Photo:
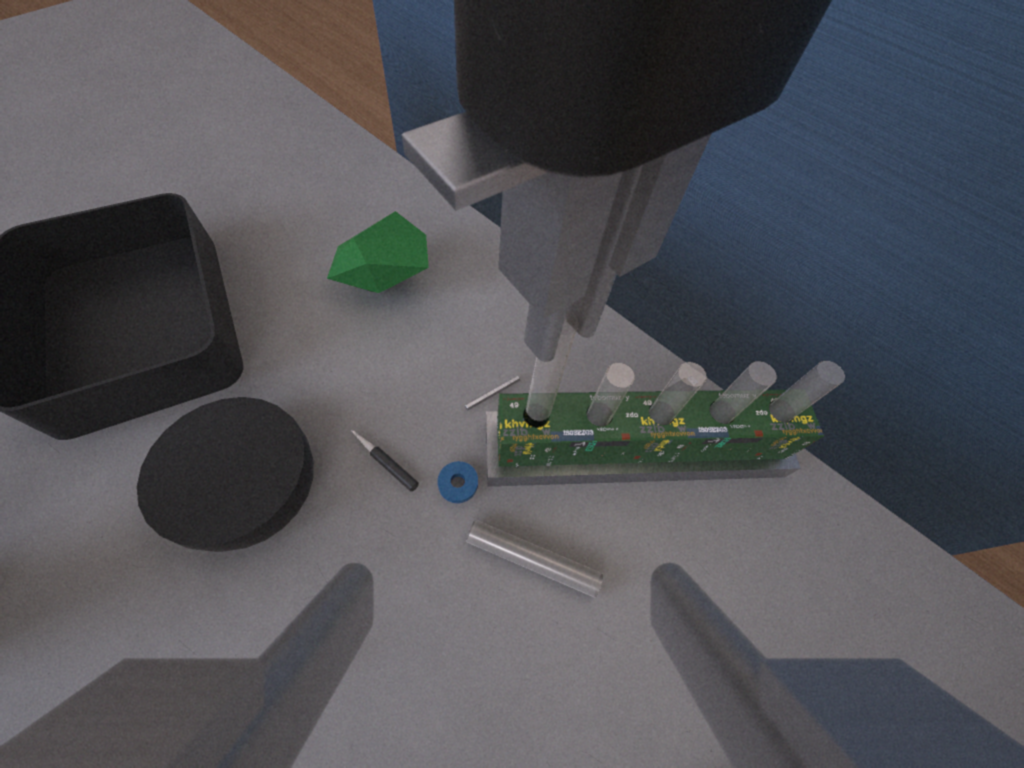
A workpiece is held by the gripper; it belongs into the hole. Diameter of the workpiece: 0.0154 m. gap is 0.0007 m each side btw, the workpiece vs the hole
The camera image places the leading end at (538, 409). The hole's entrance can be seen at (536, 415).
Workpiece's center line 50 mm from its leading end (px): (549, 366)
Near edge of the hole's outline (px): (533, 427)
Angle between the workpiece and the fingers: 0 deg
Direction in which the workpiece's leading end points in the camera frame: [-0.06, 0.49, 0.87]
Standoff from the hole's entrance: 7 mm
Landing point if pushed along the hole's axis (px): (537, 414)
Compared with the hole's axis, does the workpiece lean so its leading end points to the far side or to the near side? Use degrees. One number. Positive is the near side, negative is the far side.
0
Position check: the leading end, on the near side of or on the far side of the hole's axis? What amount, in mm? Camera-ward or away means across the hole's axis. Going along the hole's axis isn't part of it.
Far side, 1 mm
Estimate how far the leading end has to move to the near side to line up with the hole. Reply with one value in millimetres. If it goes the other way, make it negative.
1
